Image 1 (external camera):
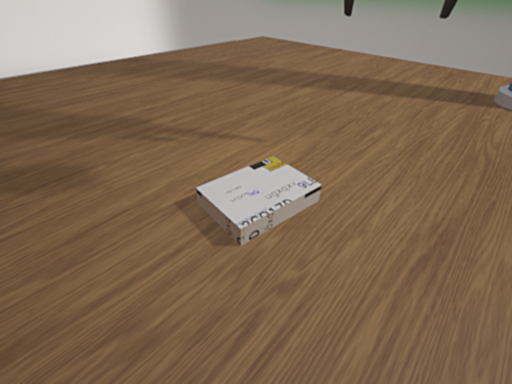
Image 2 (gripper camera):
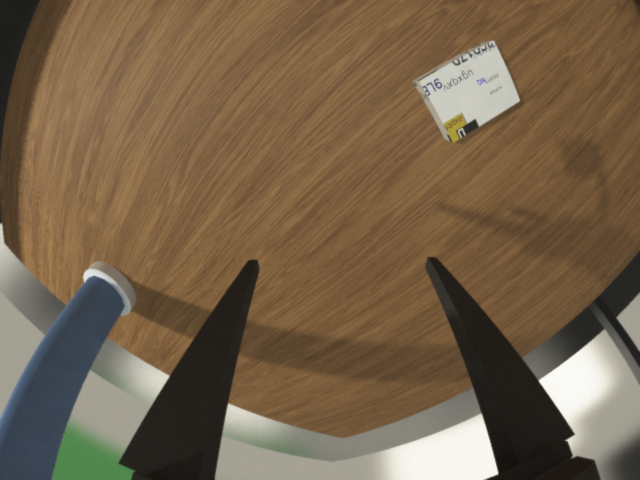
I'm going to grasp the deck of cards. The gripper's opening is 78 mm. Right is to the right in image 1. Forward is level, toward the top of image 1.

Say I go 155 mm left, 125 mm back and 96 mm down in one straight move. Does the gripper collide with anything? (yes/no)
no
